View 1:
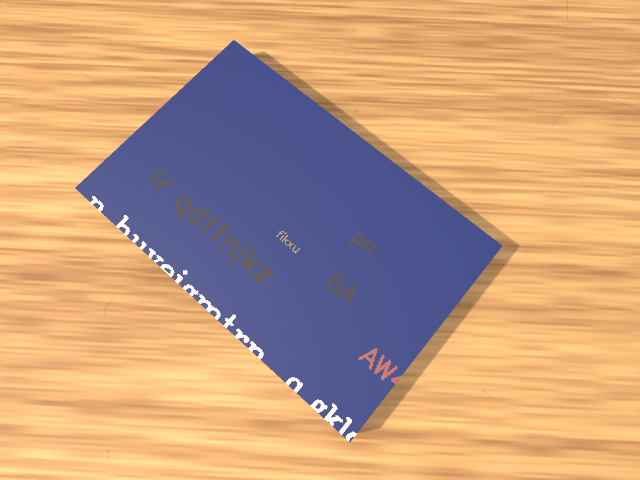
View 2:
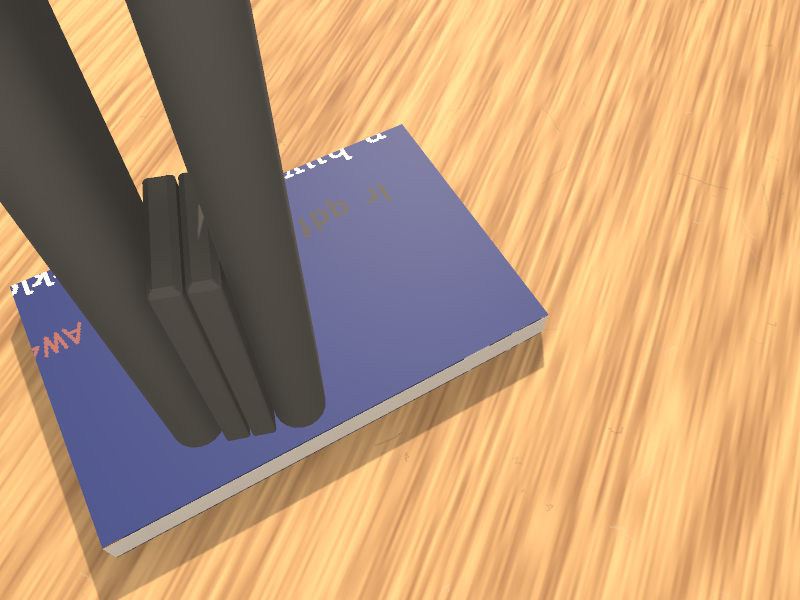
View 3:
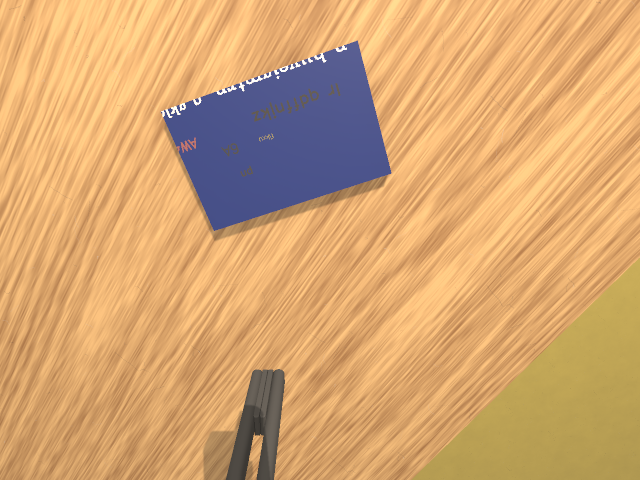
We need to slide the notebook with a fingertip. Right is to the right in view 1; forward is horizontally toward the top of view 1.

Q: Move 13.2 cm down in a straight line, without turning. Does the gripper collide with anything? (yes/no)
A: no
